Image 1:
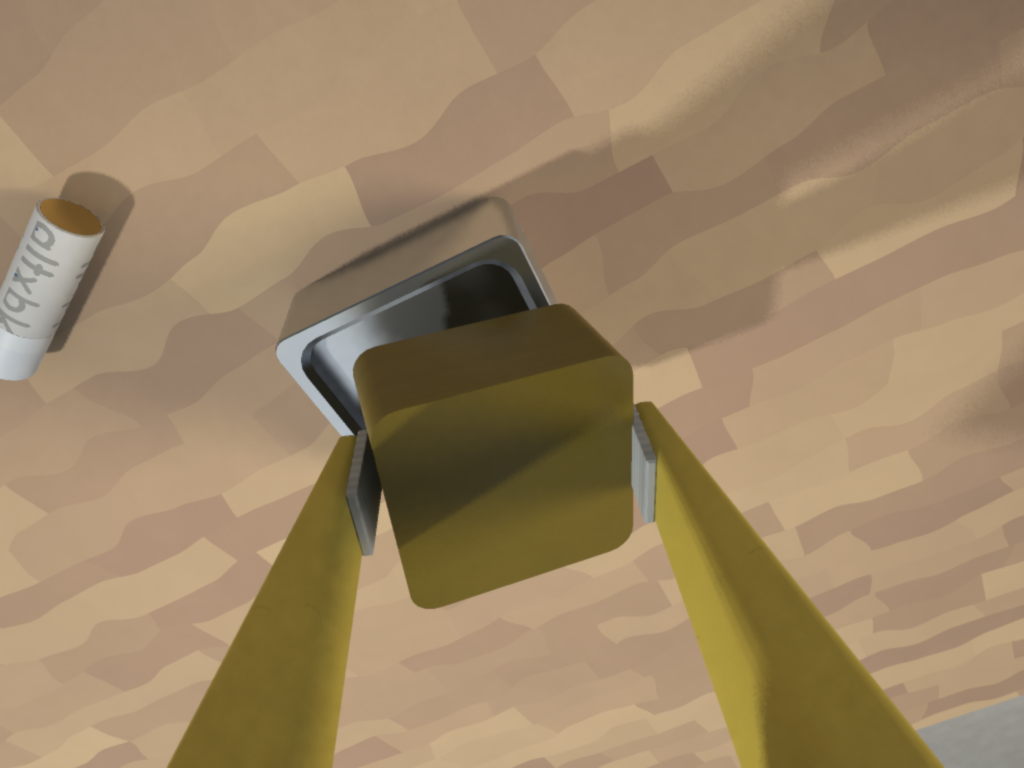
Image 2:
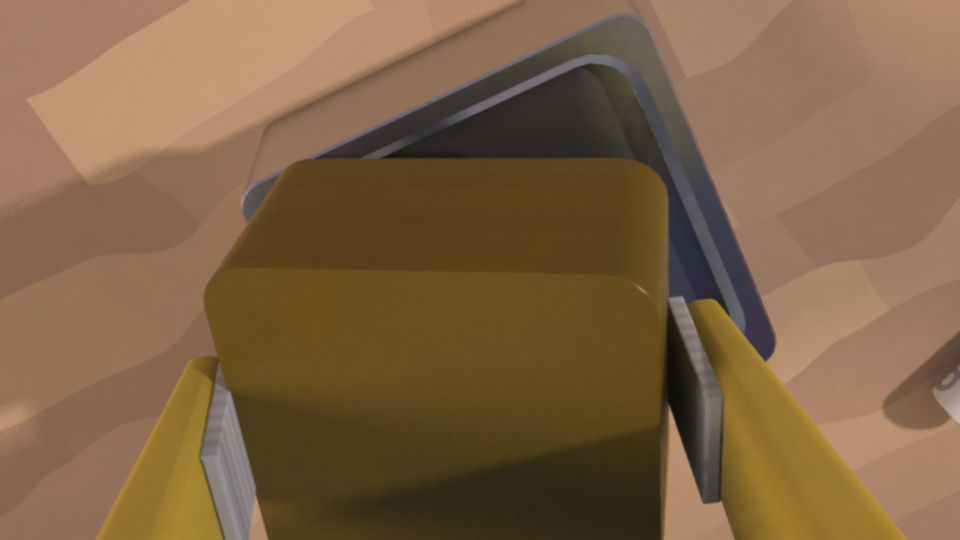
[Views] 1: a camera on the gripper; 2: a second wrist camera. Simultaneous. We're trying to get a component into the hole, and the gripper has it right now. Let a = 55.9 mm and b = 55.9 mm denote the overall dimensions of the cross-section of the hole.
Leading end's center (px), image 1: [481, 422]
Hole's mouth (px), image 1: [451, 390]
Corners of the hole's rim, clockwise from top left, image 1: [298, 354], [501, 258], [587, 422], [411, 496]
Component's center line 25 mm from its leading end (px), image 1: [514, 482]
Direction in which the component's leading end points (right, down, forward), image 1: [-0.32, -0.48, 0.82]
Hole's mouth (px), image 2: [521, 281]
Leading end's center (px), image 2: [480, 323]
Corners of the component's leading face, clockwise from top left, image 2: [269, 158], [668, 157], [669, 471], [333, 453]
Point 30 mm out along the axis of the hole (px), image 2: [539, 390]
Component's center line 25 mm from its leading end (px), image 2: [446, 437]
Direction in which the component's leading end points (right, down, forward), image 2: [0.18, -0.55, 0.82]
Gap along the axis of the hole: 13.4 mm
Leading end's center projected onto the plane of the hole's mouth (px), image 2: [476, 279]
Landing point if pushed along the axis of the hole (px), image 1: [478, 391]

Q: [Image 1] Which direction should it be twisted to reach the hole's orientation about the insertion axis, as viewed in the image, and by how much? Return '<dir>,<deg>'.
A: counterclockwise,20

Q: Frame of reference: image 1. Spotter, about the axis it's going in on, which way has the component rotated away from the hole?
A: Clockwise

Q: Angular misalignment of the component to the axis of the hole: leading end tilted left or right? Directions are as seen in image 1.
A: Left

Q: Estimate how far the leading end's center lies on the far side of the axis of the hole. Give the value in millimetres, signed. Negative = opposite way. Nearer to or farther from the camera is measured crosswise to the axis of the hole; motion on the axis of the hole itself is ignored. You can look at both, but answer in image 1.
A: 0.8

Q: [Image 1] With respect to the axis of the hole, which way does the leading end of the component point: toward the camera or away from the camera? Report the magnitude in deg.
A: Away, 5°

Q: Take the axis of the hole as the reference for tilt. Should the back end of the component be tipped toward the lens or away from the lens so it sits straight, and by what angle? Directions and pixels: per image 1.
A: Away from the lens, 5°
